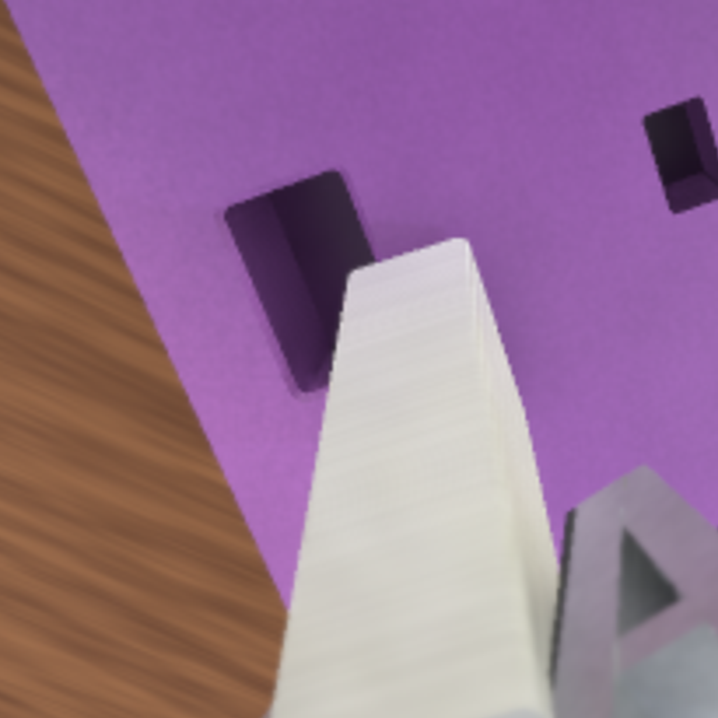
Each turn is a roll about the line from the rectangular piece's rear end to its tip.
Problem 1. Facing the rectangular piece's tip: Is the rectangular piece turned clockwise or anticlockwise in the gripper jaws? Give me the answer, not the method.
Anticlockwise
